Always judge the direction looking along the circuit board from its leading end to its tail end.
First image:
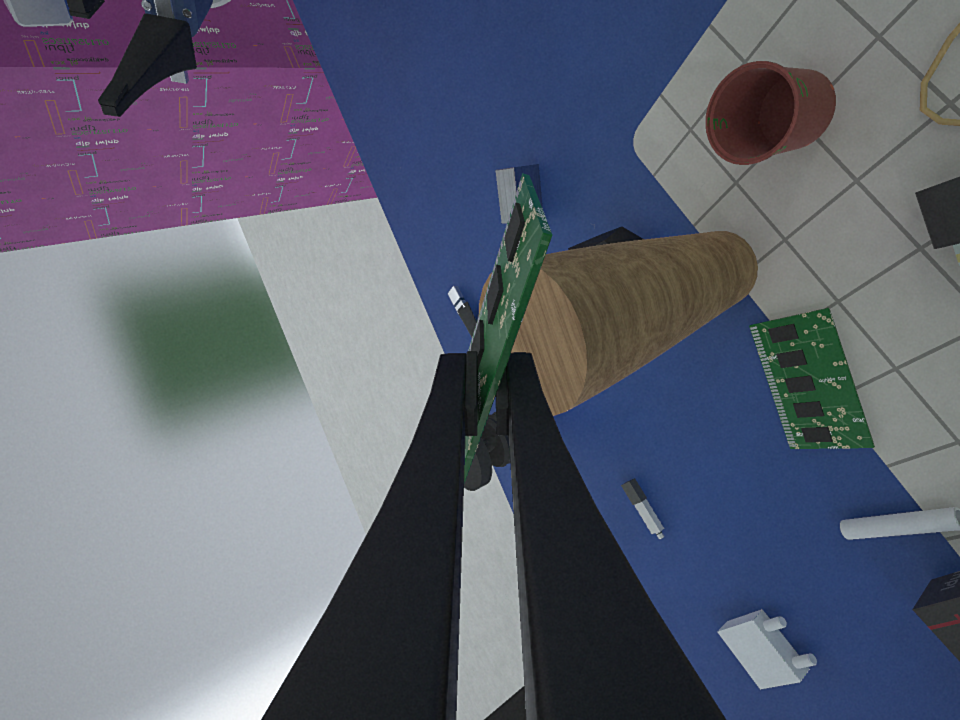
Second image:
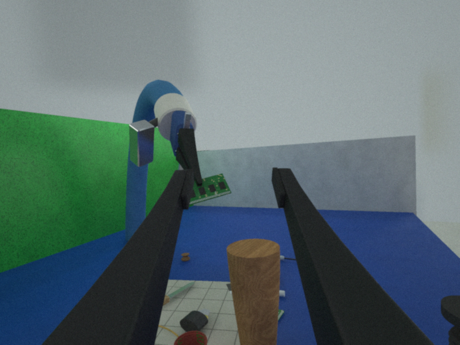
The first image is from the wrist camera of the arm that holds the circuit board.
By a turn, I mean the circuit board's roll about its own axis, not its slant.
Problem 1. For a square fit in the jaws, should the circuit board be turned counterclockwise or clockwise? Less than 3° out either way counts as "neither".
Clockwise
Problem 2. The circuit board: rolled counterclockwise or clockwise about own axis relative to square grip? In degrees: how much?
Counterclockwise, 16°
